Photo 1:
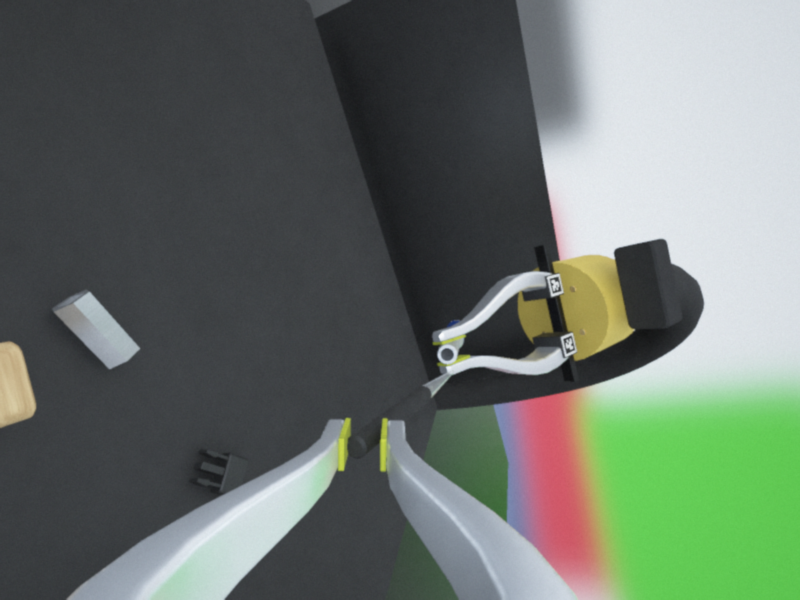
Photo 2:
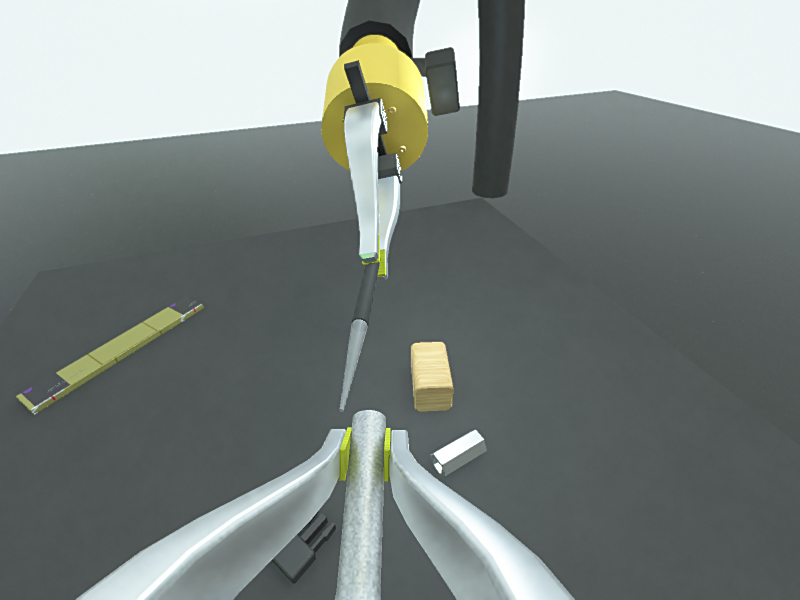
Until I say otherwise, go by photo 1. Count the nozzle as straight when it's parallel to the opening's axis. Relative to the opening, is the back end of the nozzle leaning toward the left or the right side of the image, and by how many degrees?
Toward the left side, 13 degrees

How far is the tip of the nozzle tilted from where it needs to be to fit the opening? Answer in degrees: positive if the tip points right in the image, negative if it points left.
+13°

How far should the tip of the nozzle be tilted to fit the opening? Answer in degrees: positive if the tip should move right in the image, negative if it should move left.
-13°

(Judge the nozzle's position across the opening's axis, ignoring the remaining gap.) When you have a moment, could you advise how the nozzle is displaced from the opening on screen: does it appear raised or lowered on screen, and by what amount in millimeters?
Lowered, 9.7 mm

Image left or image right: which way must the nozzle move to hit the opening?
Image left
